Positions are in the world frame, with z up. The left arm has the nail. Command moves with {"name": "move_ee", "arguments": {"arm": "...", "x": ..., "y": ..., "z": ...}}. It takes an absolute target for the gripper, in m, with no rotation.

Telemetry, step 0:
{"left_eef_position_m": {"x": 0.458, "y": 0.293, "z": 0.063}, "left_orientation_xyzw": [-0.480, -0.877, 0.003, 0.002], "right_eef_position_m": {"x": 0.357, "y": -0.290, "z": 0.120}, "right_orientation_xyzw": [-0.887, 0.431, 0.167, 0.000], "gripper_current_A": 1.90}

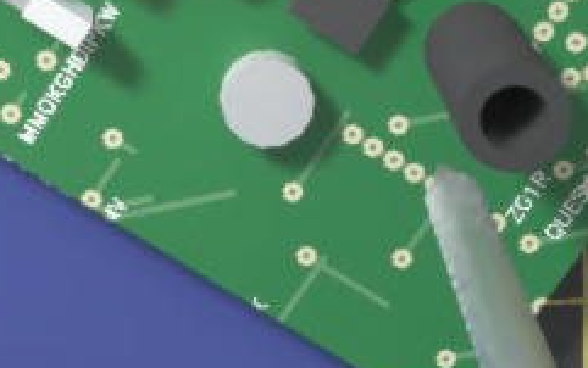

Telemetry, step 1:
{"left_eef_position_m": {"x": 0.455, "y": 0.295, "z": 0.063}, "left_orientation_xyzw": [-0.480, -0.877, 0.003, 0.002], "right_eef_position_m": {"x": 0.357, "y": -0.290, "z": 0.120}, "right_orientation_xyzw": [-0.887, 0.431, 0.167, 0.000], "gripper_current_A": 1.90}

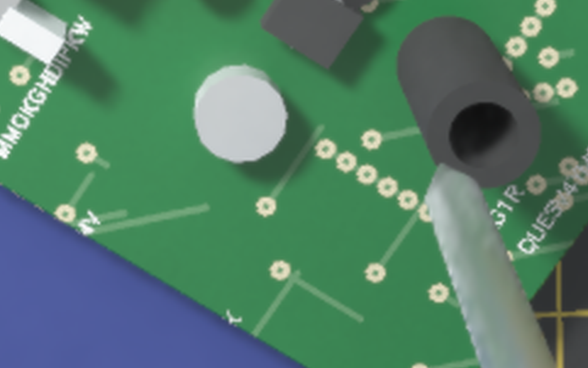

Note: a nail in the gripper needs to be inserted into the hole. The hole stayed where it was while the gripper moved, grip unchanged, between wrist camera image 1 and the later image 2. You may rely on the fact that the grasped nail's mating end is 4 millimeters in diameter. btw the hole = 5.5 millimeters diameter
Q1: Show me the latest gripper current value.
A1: 1.90 A

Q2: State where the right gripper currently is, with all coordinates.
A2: {"x": 0.357, "y": -0.290, "z": 0.120}
